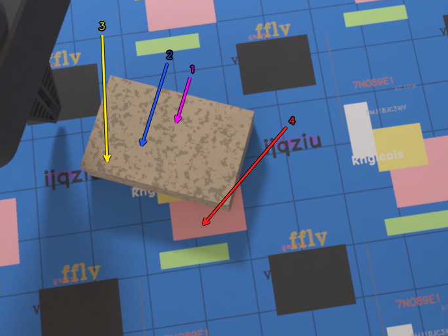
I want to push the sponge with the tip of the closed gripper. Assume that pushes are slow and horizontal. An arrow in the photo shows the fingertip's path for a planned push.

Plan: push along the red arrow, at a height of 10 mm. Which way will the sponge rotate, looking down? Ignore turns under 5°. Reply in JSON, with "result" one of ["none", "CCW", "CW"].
{"result": "CW"}
